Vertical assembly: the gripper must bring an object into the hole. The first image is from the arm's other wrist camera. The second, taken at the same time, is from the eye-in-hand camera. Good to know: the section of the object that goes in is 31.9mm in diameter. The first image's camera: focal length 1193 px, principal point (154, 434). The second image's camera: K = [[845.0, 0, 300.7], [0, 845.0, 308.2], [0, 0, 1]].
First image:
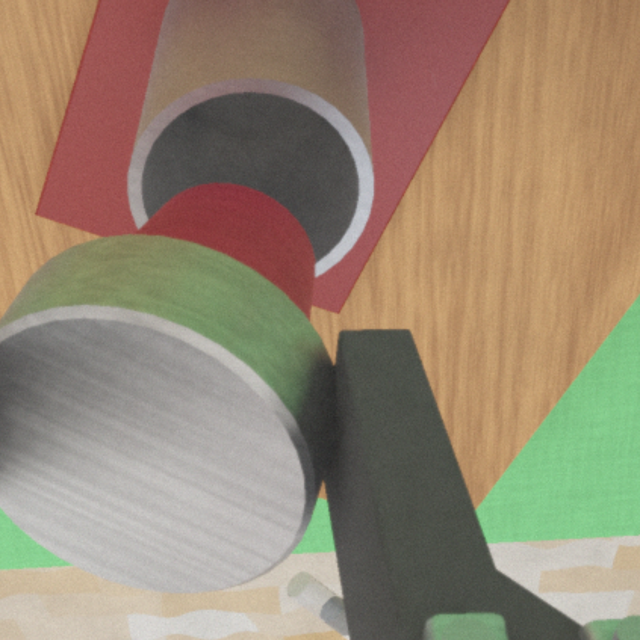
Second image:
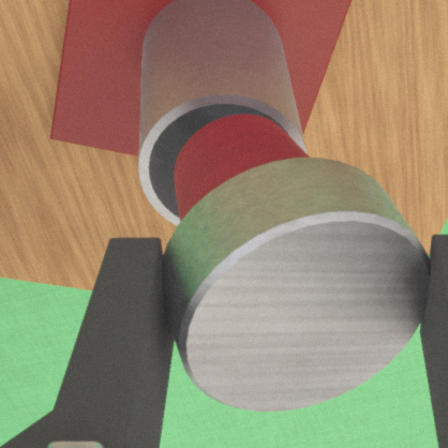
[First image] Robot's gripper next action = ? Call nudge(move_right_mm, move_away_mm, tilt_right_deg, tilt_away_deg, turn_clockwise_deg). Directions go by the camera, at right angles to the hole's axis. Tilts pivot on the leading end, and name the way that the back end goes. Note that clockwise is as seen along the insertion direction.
nudge(1.9, -6.1, 12, 1, 0)
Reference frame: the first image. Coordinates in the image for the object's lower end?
(230, 260)
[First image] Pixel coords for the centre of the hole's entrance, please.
(249, 193)
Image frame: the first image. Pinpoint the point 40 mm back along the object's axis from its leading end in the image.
(145, 432)
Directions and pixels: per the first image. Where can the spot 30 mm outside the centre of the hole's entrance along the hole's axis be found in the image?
(239, 313)
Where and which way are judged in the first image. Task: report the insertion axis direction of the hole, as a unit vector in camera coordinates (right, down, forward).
[0.10, -0.67, 0.73]
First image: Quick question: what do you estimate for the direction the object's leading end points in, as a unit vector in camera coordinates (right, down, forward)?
[0.31, -0.63, 0.71]
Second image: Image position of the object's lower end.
(235, 169)
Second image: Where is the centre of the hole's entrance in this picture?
(224, 170)
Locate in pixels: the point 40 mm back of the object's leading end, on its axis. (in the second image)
(299, 298)
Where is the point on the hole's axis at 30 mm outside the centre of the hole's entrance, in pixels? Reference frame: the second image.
(233, 259)
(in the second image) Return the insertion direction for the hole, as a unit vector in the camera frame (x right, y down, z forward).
[-0.12, -0.68, 0.72]
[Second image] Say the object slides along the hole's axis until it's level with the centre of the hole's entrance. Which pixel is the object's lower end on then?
(232, 145)
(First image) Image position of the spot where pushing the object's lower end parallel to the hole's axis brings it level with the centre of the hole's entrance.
(233, 227)
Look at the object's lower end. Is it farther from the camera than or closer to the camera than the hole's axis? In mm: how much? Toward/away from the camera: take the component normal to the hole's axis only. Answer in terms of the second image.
closer, 6.0 mm
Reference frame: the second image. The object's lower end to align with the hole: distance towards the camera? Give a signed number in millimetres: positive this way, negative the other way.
-6.0
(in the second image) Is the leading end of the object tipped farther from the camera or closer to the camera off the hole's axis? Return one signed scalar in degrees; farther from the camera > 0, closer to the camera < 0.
-1
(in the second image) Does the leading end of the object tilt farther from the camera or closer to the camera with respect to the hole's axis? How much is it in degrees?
closer, 1°
